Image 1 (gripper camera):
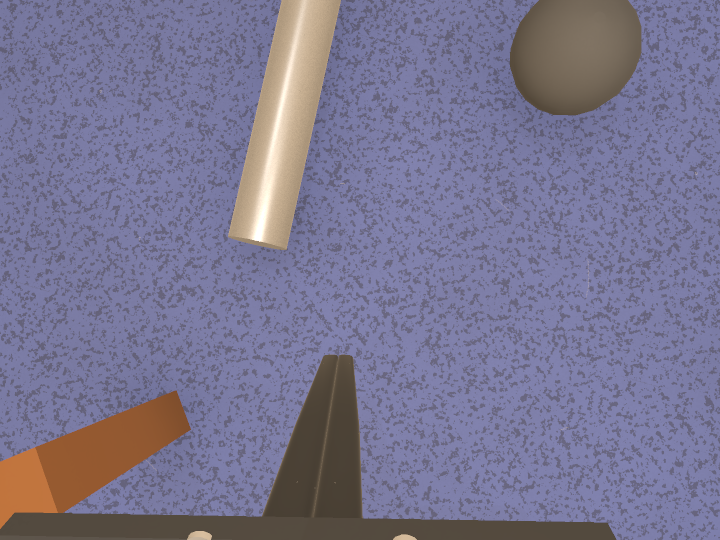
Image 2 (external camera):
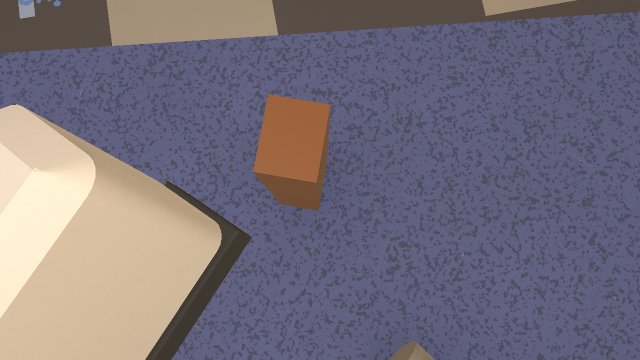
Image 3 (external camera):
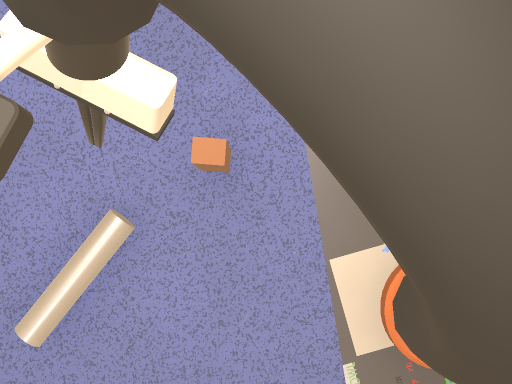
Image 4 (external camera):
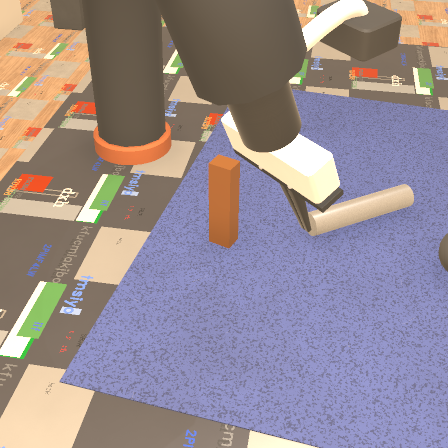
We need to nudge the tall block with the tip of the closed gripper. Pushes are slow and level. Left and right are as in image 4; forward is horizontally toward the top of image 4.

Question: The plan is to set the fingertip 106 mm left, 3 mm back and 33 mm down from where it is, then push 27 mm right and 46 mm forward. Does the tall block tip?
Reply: No.
